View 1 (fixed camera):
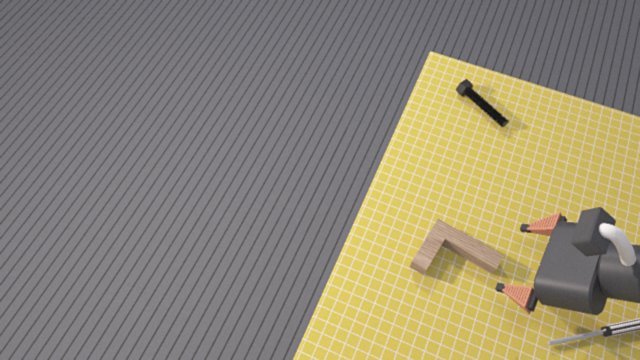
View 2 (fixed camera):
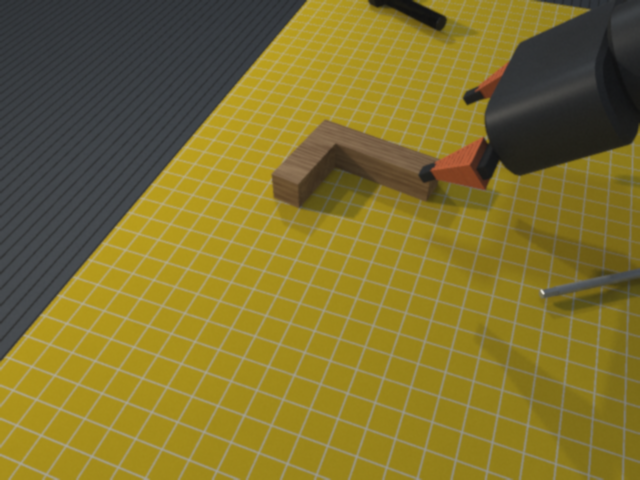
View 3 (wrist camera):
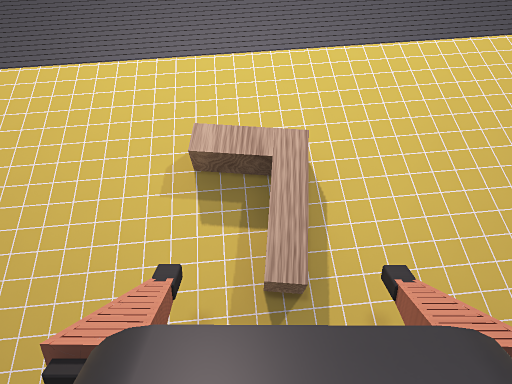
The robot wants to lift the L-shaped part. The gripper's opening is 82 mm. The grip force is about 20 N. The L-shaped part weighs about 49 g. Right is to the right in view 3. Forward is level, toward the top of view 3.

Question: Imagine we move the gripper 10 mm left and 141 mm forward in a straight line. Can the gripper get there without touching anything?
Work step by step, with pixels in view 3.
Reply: Path of the gripper's tip: (281, 271) to (256, 42)
Height above the table: 59 mm to 59 mm
Nothing is in the way.
Answer: Yes
